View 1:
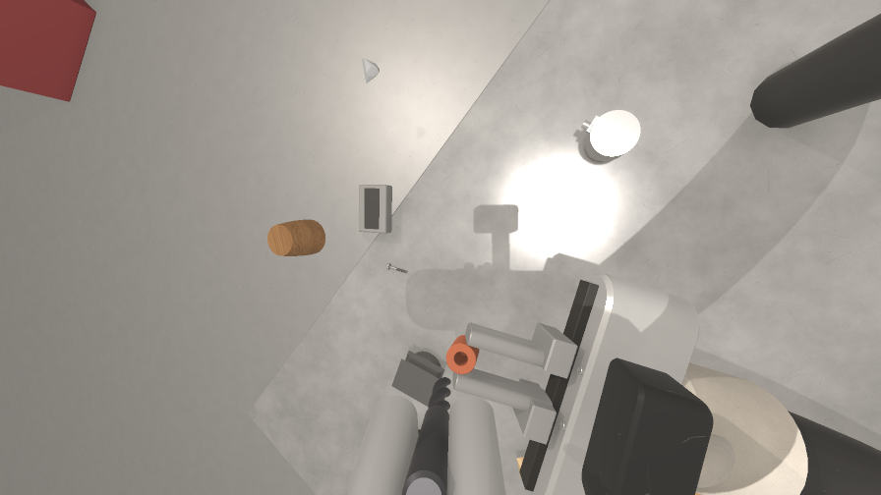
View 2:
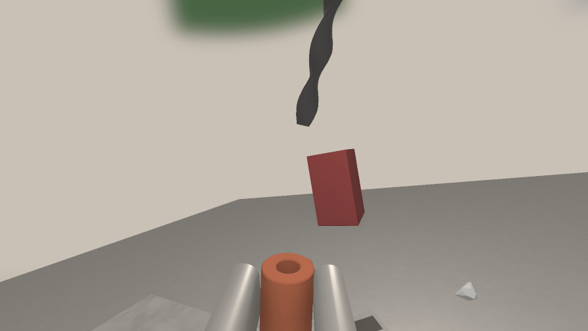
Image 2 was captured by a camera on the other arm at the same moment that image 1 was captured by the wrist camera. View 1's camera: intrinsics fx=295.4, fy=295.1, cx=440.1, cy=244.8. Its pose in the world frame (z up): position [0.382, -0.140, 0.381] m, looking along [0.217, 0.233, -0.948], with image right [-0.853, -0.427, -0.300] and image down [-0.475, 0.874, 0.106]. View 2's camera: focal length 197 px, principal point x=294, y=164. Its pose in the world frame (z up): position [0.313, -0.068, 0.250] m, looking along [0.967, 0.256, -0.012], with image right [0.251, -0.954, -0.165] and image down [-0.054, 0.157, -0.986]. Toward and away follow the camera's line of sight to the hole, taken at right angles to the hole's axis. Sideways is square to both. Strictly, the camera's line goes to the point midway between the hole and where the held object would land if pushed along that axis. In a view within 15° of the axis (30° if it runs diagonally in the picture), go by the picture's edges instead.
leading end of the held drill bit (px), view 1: x=443, y=382
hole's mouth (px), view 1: x=460, y=359
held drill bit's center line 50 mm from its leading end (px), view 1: x=436, y=420
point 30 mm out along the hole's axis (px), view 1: x=452, y=376
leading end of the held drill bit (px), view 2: x=302, y=125
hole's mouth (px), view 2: x=287, y=265
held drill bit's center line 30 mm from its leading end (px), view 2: x=325, y=31
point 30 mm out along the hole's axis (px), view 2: x=290, y=180
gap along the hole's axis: 48.9 mm
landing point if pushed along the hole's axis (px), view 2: x=297, y=263
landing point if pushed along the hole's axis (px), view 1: x=459, y=352
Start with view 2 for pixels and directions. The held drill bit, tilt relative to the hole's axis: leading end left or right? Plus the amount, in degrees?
left, 12 degrees
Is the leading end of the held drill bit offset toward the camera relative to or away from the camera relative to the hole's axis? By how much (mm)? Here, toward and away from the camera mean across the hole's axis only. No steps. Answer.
away, 1.9 mm
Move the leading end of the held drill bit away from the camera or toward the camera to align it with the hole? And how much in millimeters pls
toward, 1.9 mm
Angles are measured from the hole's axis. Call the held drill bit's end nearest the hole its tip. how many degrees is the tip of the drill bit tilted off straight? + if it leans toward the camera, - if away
-7°
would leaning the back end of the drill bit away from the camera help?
yes
